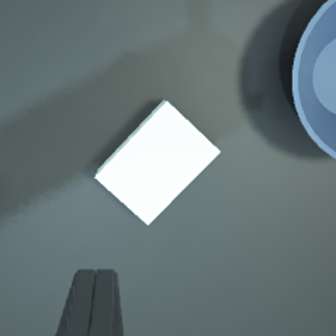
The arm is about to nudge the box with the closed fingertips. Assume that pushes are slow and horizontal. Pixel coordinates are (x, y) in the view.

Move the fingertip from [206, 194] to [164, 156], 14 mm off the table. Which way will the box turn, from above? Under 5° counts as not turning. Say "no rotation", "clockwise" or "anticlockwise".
anticlockwise
